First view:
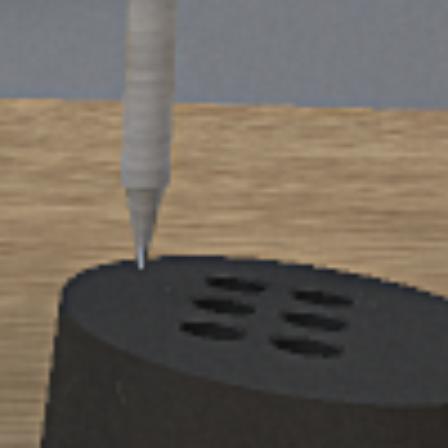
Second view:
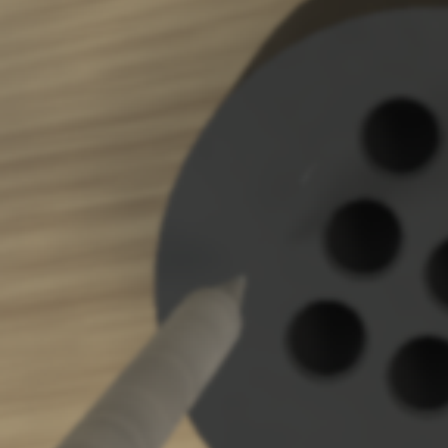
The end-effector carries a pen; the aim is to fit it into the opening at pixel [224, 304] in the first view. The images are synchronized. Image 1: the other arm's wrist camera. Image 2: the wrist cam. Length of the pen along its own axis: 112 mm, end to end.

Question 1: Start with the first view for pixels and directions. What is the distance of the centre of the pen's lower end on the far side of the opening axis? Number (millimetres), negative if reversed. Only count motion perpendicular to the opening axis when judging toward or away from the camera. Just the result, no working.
-6.4
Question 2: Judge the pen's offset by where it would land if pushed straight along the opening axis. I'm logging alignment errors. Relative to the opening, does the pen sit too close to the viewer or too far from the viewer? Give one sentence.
It sits too close to the viewer.
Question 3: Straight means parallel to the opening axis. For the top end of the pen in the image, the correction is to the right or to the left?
right
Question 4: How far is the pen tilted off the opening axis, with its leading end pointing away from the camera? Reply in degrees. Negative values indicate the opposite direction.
-4
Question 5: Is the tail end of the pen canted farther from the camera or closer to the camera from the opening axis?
Farther
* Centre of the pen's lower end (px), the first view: (141,269)
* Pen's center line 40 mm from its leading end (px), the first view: (150,41)
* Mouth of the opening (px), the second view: (364,239)
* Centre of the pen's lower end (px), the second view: (242,278)
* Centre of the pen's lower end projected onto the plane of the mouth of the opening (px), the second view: (250,258)
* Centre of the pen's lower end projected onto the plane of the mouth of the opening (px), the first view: (136,302)
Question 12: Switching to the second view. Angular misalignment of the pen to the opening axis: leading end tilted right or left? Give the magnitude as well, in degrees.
Right, 7°
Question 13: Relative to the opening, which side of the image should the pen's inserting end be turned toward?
Left
